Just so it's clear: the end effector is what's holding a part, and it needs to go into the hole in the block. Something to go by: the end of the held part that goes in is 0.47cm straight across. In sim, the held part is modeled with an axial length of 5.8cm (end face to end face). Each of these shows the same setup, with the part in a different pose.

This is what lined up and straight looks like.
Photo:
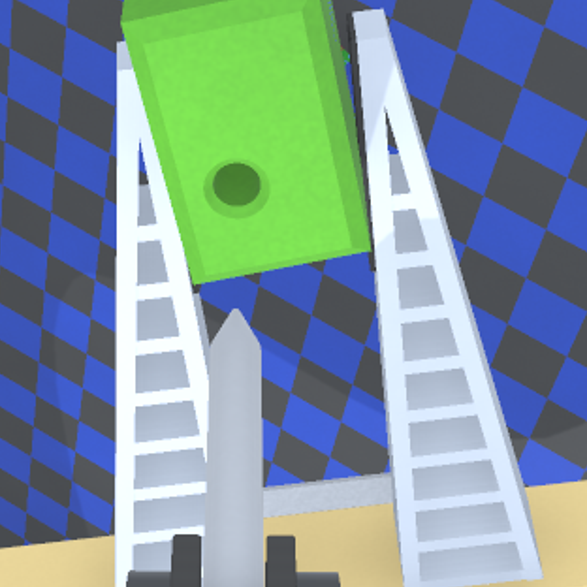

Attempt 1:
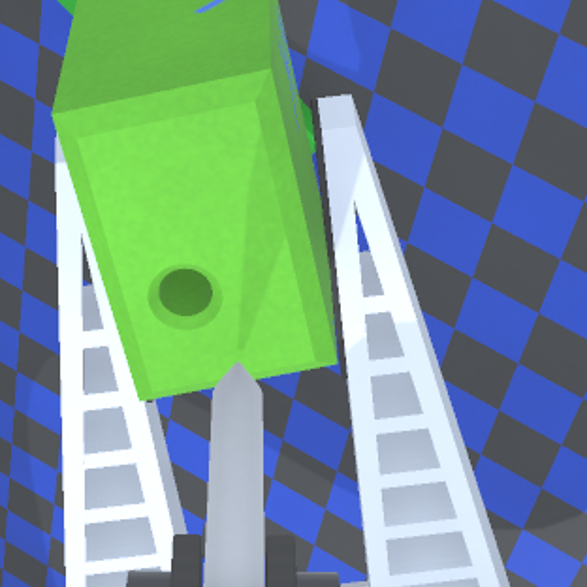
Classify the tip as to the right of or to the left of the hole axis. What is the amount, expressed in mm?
right, 5.3 mm
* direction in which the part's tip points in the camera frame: [-0.02, -0.49, 0.87]

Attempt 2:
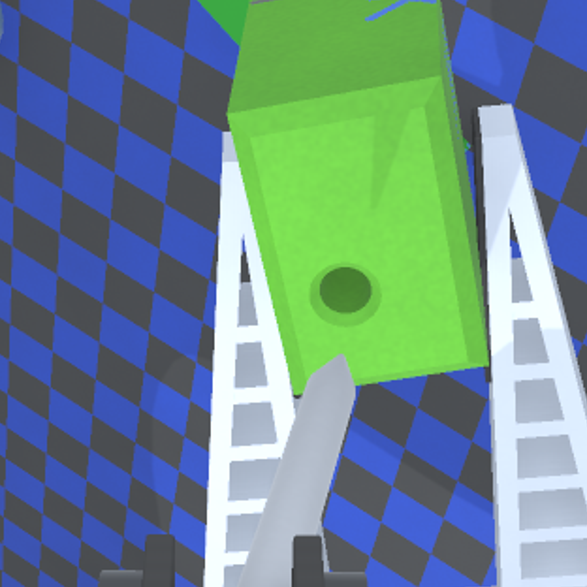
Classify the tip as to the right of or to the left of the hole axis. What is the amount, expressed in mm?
left, 0.1 mm
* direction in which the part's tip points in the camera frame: [0.16, -0.51, 0.85]

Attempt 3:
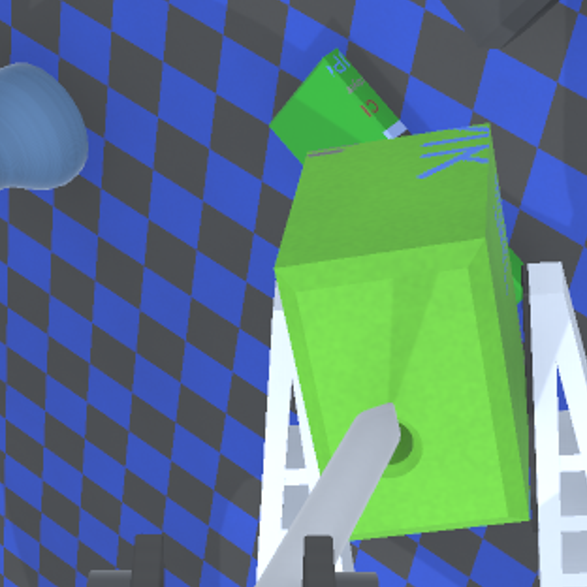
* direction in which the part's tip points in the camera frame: [0.25, -0.40, 0.88]

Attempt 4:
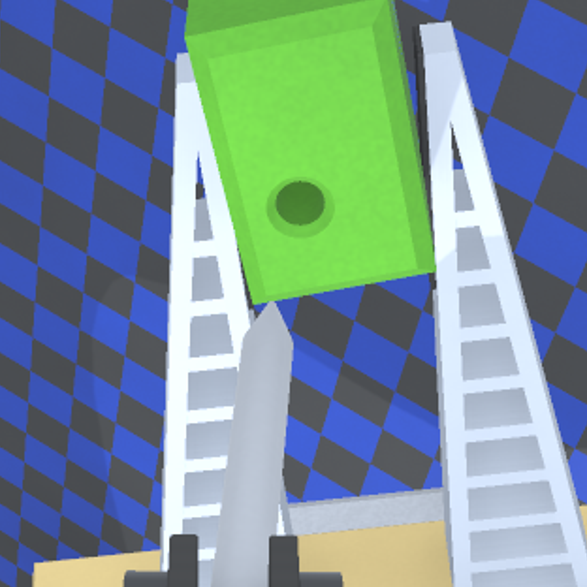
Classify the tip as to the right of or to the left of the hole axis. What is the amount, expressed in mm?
left, 2.8 mm
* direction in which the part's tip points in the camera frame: [0.05, -0.62, 0.78]

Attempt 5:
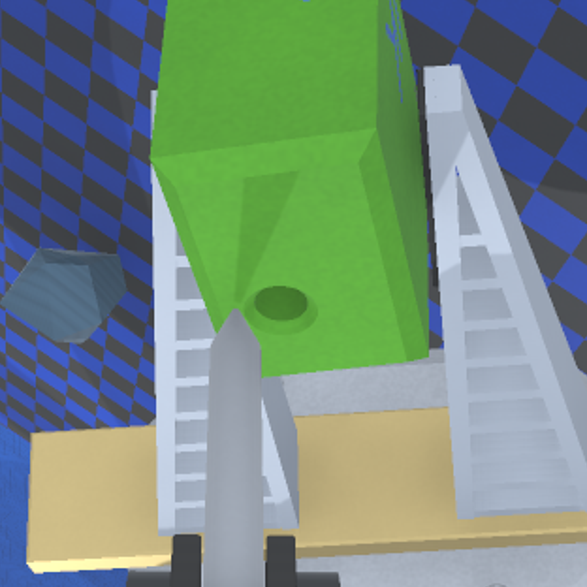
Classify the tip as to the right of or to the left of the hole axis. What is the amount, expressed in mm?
left, 4.3 mm
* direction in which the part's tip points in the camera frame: [-0.02, -0.60, 0.80]

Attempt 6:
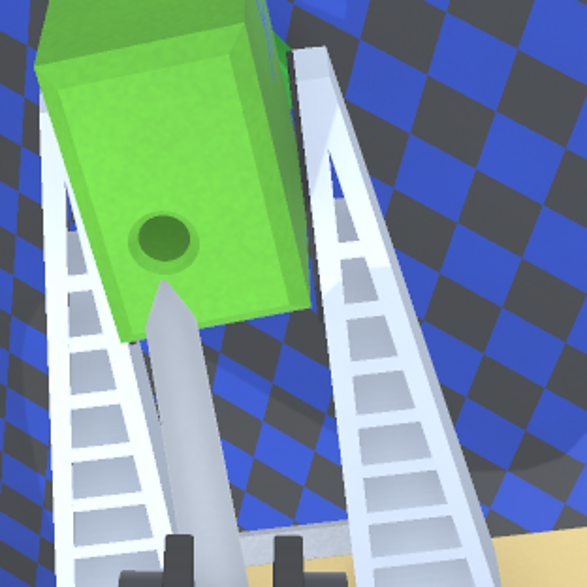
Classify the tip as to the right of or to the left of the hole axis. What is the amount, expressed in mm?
right, 0.3 mm
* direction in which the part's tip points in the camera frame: [-0.15, -0.66, 0.74]
